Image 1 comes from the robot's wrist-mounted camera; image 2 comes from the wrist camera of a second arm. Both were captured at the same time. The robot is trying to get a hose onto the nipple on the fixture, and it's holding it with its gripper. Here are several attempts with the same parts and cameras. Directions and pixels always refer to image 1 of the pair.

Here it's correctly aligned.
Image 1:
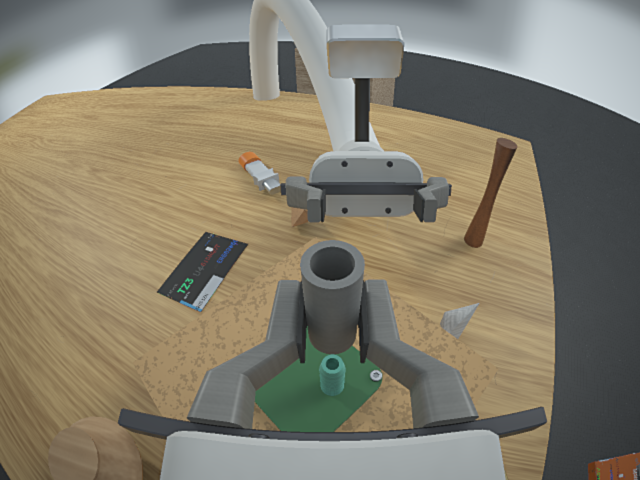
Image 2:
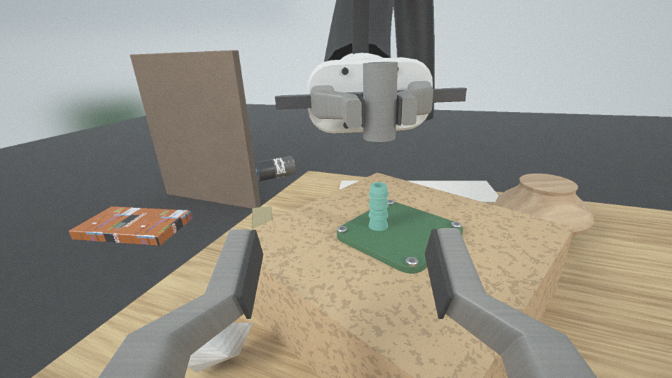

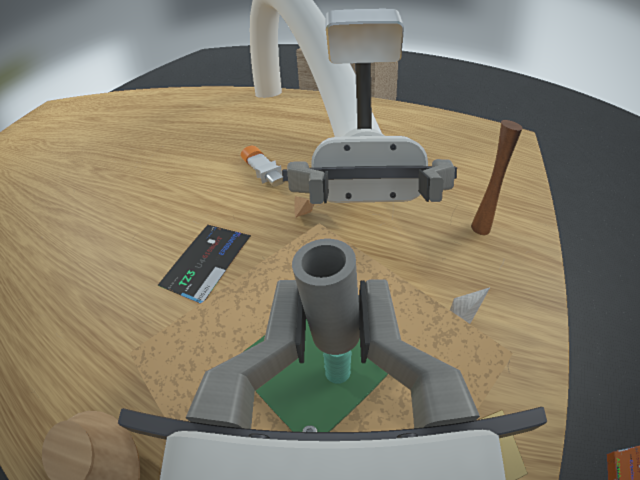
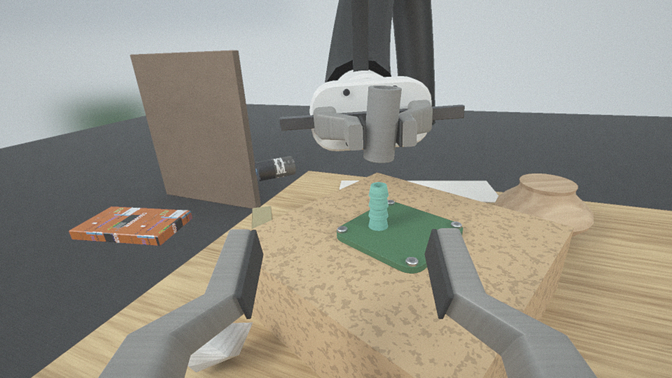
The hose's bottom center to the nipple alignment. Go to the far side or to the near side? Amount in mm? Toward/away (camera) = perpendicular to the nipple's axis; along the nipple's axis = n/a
far side, 3.1 mm
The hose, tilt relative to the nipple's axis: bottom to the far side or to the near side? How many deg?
near side, 1°
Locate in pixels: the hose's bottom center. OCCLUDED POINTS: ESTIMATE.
[336, 334]
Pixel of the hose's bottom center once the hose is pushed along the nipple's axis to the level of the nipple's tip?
[337, 352]
